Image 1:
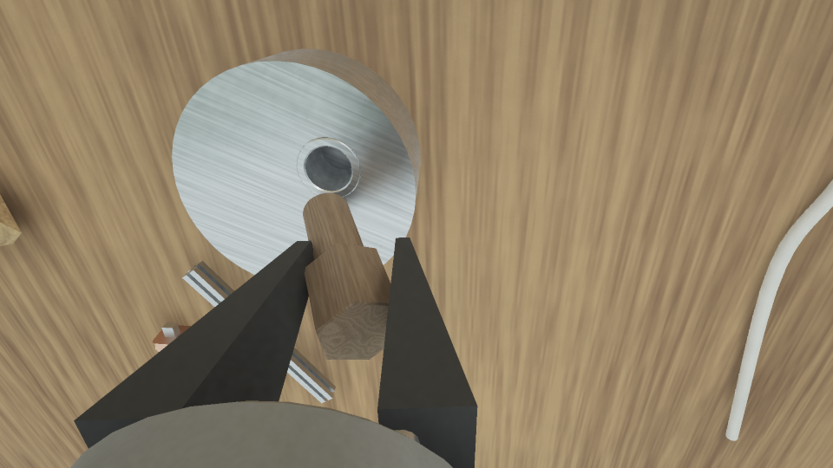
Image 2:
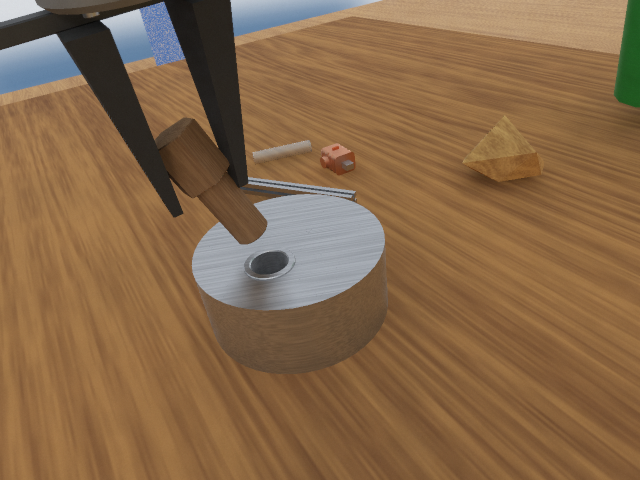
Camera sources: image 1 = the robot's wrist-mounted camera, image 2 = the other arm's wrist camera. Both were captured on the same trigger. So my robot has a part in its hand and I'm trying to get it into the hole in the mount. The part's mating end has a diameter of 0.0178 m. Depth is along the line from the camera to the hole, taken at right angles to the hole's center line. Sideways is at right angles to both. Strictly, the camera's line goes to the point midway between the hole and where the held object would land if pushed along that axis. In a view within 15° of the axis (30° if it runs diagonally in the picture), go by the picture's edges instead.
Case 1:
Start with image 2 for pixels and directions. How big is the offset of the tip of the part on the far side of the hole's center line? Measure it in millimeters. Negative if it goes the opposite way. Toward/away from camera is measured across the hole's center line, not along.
+12
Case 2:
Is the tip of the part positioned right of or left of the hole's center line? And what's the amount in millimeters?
4 mm left
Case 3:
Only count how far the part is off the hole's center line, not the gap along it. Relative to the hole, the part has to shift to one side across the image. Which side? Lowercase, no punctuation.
right
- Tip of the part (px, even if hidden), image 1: (325, 211)
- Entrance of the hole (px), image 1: (328, 169)
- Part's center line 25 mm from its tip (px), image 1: (337, 251)
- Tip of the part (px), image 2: (253, 232)
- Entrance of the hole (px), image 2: (269, 261)
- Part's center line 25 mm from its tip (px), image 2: (222, 196)
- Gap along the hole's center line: 11 mm
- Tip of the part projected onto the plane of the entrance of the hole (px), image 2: (258, 249)
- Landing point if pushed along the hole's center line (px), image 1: (332, 199)
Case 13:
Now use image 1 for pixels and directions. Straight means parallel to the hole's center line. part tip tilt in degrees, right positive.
-23
